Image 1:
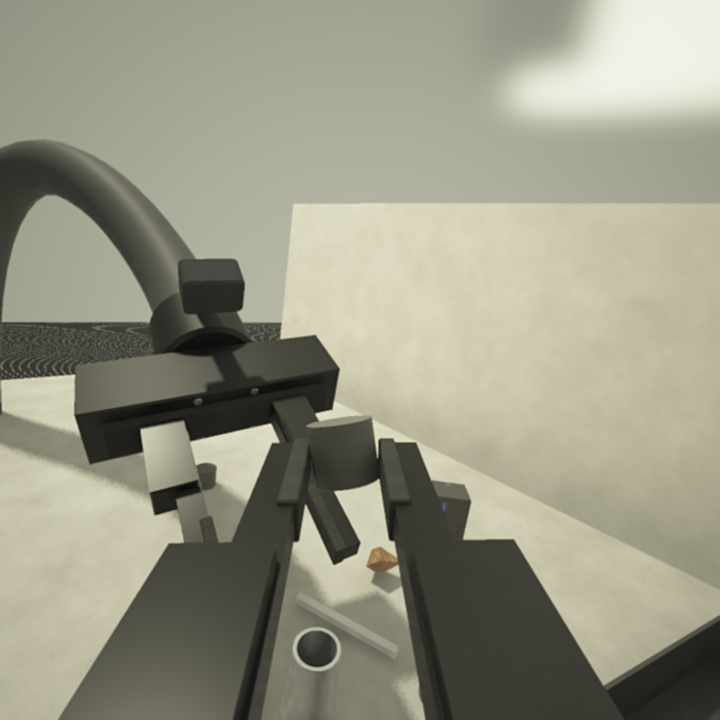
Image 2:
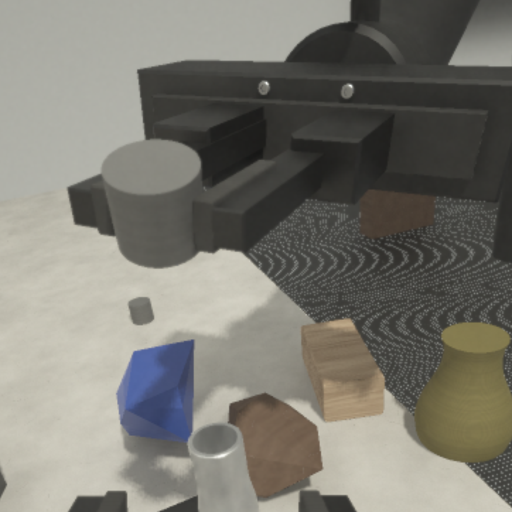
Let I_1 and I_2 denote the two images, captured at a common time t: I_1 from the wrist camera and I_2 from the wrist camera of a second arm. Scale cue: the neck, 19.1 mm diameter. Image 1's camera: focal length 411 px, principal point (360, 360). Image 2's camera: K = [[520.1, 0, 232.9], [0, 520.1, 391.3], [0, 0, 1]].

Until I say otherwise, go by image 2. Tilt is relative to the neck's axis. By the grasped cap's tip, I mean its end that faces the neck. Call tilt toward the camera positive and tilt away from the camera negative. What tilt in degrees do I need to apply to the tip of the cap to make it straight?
+21°
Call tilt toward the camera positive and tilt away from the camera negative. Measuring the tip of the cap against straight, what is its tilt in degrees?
-21°
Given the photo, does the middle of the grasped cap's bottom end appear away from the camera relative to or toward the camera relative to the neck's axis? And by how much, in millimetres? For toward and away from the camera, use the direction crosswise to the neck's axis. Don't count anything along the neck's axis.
1 mm toward
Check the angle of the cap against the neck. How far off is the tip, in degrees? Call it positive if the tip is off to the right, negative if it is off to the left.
-4°
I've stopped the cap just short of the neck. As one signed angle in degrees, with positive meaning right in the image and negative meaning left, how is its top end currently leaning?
4°
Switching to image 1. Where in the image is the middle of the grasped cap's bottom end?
(347, 480)
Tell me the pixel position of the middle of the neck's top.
(317, 648)
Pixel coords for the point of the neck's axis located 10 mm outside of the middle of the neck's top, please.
(320, 626)
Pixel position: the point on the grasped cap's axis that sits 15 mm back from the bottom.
(341, 438)
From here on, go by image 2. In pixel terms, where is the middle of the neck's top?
(214, 438)
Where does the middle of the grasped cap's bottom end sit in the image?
(161, 240)
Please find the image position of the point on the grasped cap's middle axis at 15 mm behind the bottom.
(154, 189)
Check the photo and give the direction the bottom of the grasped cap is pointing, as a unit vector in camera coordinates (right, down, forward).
[0.00, 0.59, 0.81]
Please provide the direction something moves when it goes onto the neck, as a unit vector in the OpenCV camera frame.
[0.13, 0.82, 0.55]
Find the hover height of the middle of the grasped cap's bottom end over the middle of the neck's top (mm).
70
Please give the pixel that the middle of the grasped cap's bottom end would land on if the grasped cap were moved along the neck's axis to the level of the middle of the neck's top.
(204, 441)
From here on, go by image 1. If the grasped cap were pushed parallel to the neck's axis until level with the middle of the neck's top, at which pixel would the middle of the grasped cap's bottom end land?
(324, 642)
